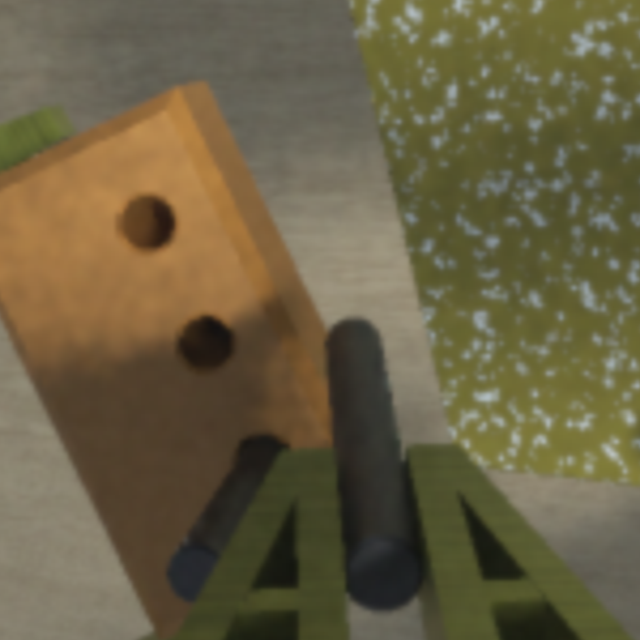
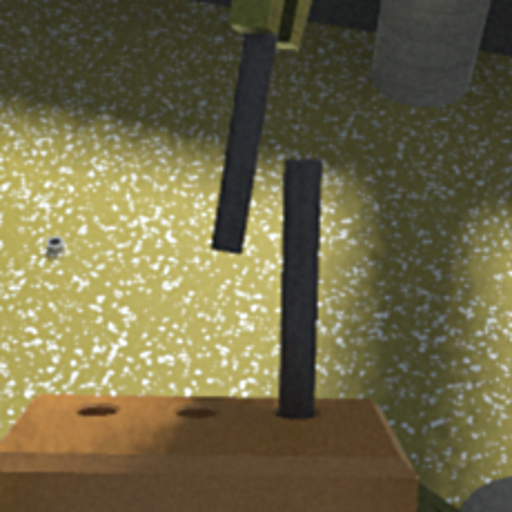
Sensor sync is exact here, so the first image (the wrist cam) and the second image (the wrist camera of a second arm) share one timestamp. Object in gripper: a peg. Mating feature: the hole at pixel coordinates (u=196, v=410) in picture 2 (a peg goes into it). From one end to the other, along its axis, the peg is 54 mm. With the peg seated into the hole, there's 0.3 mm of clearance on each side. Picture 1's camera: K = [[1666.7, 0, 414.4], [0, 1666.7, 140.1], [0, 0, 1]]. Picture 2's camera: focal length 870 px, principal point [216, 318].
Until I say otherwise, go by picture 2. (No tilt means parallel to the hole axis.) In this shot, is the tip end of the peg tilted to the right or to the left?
It's tilted to the left.

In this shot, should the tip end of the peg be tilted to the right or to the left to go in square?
It should be tilted to the right.

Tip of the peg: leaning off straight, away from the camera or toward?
Toward

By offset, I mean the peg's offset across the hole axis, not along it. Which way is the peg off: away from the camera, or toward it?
away

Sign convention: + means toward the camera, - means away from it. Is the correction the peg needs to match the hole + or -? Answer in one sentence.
The correction is +.

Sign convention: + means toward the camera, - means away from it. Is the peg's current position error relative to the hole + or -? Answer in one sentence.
The error is -.

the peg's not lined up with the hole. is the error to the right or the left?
to the right

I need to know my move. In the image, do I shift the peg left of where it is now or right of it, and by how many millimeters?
Left of it, 5 mm
